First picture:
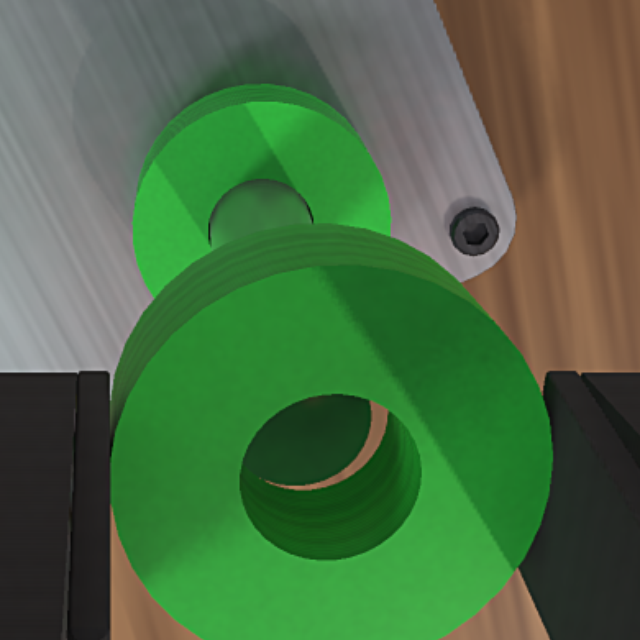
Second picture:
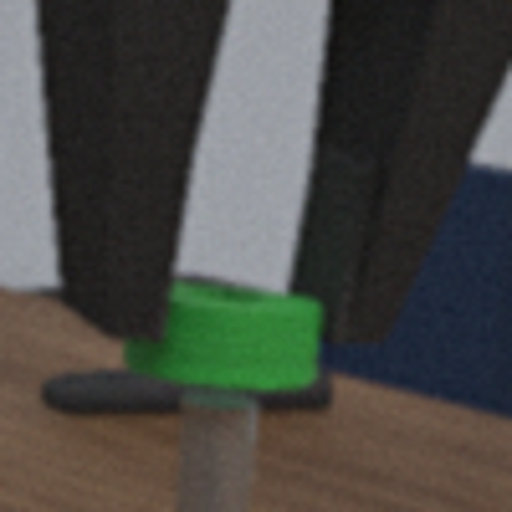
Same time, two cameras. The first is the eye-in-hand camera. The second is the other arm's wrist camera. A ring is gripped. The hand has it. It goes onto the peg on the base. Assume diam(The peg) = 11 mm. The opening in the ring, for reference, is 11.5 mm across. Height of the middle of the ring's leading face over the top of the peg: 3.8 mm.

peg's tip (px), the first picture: (296, 419)
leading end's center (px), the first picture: (306, 415)
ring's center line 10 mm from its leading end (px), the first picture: (327, 472)
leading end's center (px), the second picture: (217, 371)
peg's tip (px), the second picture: (220, 399)
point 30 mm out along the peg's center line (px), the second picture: (234, 194)
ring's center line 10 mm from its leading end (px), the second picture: (224, 303)
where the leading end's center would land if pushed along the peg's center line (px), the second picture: (215, 396)
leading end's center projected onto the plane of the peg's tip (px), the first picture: (302, 395)

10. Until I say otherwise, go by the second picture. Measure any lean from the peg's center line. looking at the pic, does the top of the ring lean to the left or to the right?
right

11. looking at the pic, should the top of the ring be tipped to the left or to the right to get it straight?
left

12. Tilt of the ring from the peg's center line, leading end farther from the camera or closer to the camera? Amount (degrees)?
3° closer

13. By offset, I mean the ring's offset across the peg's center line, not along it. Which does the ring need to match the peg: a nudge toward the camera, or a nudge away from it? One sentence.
It needs a nudge toward the camera.

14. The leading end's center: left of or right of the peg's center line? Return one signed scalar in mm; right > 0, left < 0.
-0.7

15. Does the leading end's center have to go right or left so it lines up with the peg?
right
